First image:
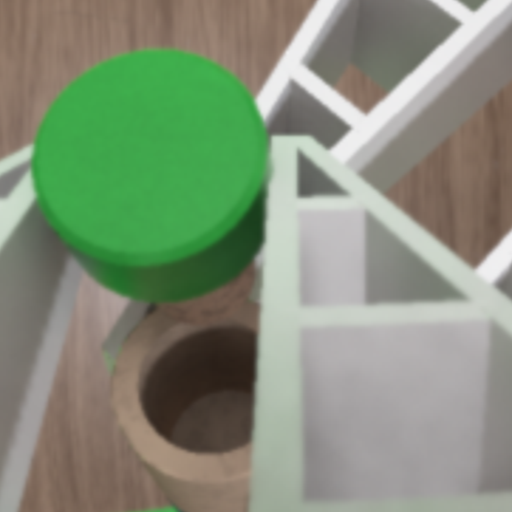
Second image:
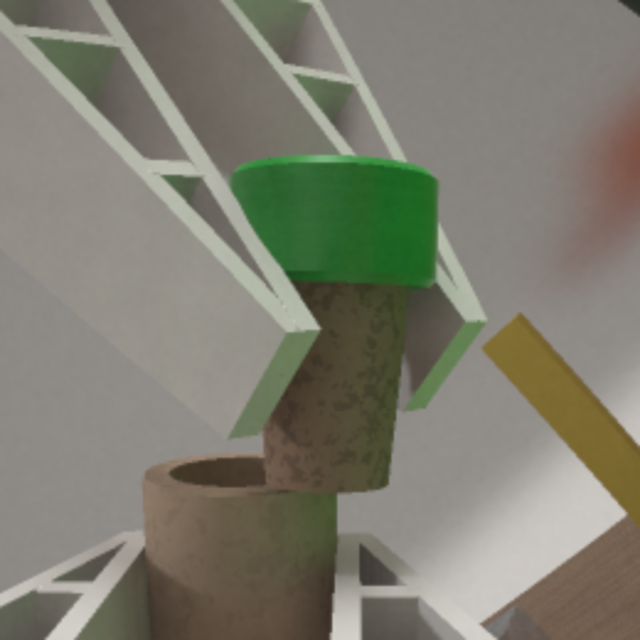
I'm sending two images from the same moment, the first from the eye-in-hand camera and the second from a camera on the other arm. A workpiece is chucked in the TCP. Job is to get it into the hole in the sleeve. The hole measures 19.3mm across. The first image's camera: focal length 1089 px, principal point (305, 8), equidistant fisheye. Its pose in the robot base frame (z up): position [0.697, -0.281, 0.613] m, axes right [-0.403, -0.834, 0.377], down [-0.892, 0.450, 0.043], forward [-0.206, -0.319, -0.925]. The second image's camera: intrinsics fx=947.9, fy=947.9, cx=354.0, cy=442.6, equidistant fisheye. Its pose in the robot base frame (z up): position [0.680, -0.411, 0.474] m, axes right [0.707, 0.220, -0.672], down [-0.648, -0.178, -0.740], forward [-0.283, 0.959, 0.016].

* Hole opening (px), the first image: (209, 384)
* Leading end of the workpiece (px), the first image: (200, 272)
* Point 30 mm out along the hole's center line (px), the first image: (186, 308)
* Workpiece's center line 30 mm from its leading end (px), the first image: (160, 181)
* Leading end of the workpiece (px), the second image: (327, 482)
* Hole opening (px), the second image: (239, 470)
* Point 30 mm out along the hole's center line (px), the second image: (235, 248)
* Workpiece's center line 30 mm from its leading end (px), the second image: (332, 241)
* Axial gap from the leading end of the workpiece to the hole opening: 1 mm
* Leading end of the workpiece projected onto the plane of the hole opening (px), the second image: (327, 488)
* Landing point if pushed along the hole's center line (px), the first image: (201, 274)
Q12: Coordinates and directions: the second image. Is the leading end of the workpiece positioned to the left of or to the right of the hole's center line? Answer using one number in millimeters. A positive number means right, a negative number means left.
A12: 11
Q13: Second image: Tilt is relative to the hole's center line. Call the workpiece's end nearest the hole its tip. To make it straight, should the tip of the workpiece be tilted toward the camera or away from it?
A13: The tip should be tilted 4° away from the camera.
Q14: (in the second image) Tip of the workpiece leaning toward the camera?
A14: Yes
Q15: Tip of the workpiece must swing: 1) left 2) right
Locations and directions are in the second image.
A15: 2
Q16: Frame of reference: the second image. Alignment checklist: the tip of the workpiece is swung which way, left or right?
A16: left
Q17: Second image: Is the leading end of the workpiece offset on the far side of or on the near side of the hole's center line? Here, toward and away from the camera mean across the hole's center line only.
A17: Near side
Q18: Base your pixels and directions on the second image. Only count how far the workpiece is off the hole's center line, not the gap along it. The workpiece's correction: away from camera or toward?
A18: Away from the camera.
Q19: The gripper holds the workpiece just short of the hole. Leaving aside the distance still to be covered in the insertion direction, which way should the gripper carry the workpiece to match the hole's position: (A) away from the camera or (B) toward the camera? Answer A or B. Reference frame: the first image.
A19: B
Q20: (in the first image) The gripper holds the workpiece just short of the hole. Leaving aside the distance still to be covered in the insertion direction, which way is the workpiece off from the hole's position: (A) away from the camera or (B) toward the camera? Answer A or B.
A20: A
